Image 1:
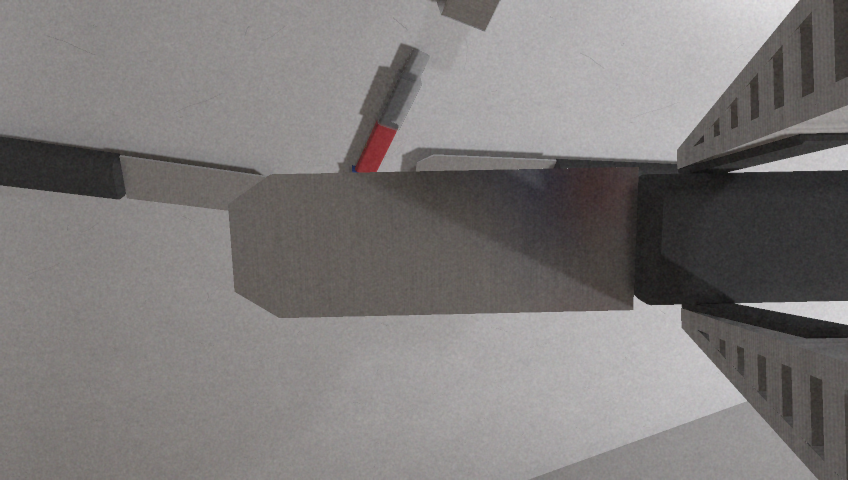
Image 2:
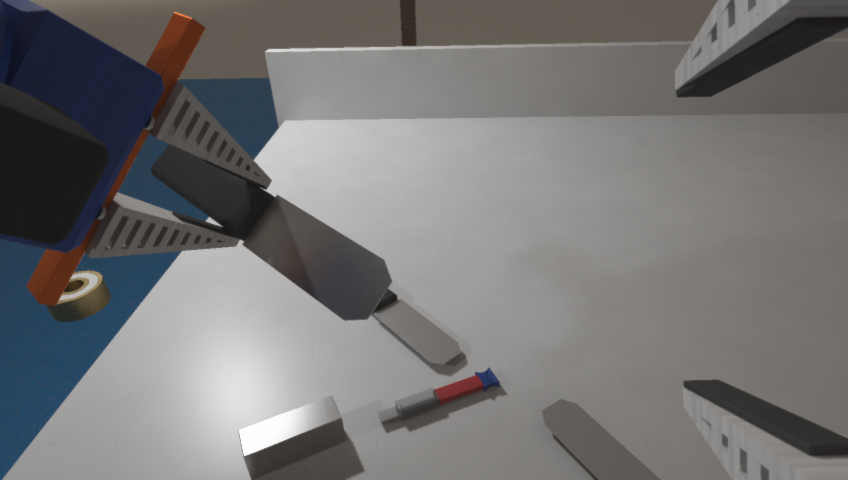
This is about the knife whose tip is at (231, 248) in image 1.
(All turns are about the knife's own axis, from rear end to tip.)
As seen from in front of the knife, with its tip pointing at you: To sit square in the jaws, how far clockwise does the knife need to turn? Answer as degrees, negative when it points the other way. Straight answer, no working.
-8.4
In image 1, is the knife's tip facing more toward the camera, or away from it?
away
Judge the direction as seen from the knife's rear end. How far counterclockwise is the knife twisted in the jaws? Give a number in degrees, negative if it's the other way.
8.4
